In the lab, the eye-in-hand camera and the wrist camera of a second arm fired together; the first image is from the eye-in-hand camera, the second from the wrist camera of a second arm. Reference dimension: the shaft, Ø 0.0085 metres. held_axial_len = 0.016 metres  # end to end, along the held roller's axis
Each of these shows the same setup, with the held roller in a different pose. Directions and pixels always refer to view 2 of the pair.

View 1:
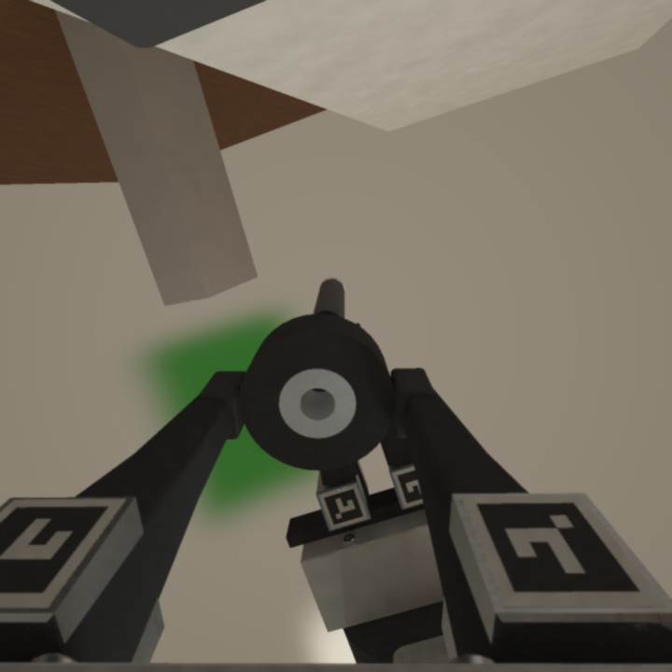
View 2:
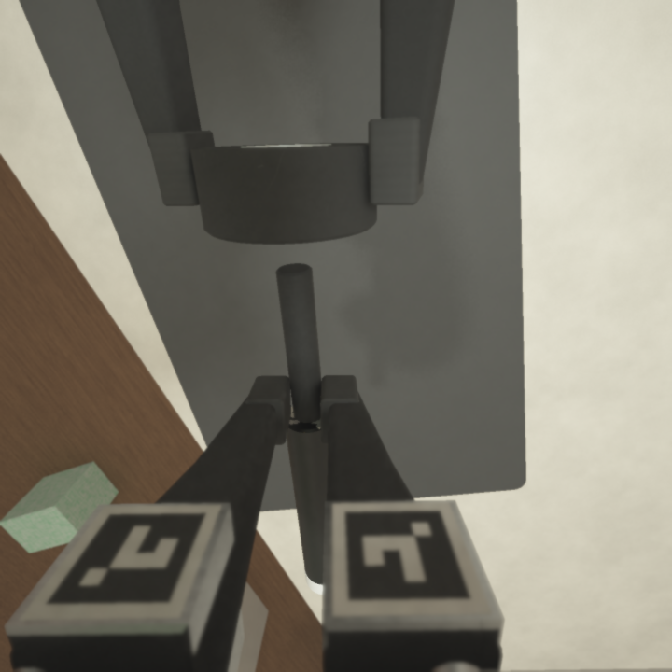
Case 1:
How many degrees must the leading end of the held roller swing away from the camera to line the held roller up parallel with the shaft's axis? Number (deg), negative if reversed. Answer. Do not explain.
0

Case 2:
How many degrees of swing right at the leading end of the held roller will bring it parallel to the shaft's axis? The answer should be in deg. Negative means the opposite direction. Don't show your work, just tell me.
+2

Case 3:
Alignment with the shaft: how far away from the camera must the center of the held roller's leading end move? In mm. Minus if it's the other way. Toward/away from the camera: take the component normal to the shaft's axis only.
-1
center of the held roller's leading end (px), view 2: (291, 224)

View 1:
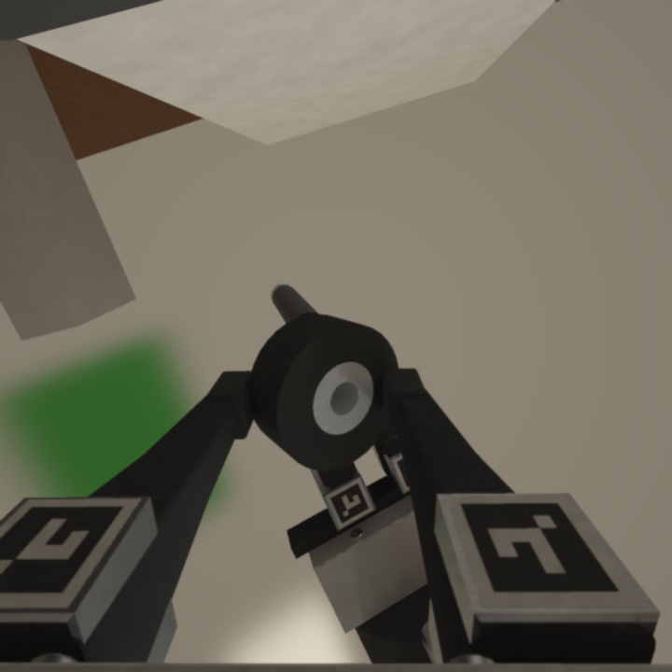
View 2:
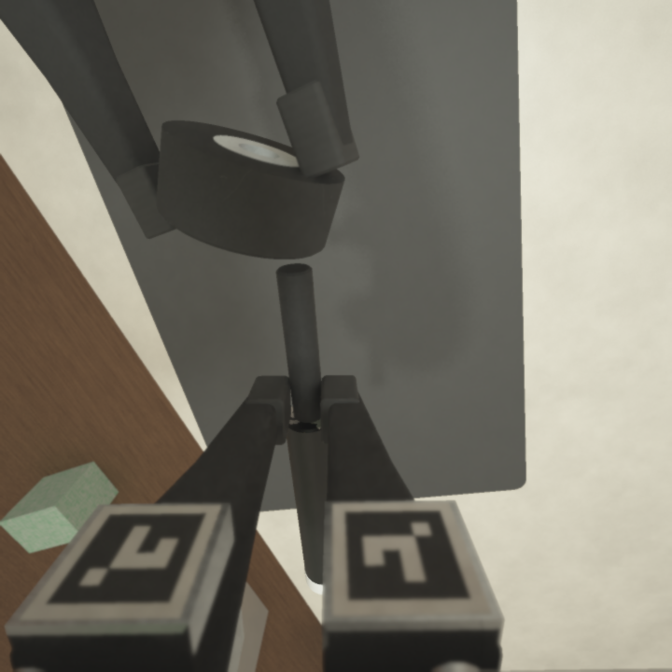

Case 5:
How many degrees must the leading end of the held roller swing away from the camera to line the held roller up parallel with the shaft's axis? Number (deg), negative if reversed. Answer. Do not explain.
-8

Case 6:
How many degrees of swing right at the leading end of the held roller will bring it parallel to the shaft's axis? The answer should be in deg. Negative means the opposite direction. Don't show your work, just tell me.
+19

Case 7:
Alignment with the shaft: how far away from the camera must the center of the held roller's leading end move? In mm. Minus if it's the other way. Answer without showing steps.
-6
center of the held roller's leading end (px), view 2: (245, 223)

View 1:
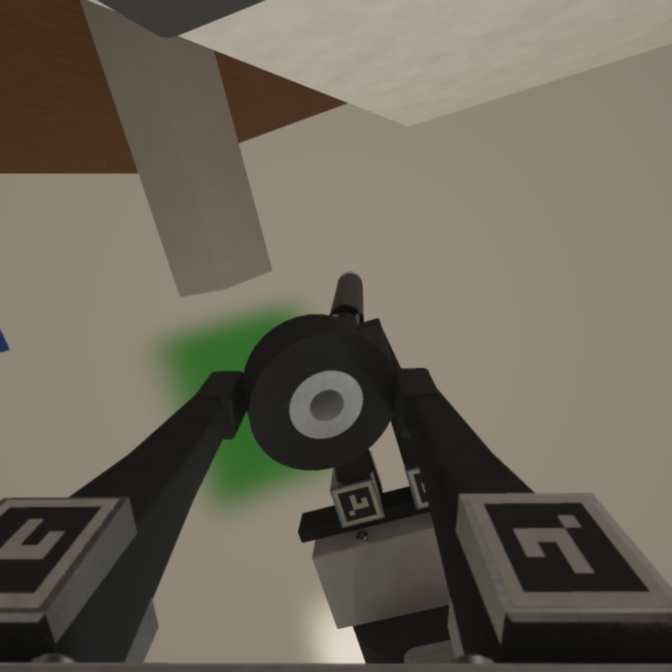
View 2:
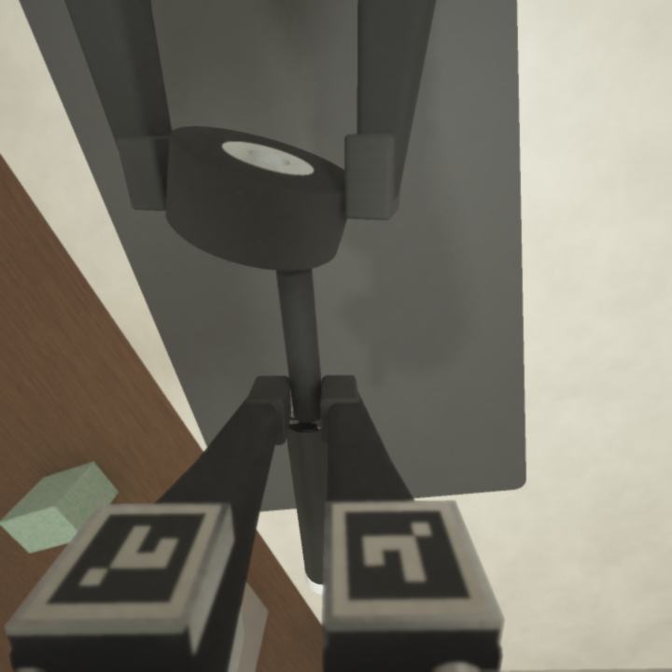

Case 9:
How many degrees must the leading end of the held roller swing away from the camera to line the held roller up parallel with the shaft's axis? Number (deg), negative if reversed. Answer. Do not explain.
-11

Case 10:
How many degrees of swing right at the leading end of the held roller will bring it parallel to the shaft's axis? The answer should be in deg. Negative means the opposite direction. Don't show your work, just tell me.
+18

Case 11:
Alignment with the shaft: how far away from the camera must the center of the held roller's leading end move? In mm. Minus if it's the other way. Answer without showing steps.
-3
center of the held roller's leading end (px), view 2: (255, 230)
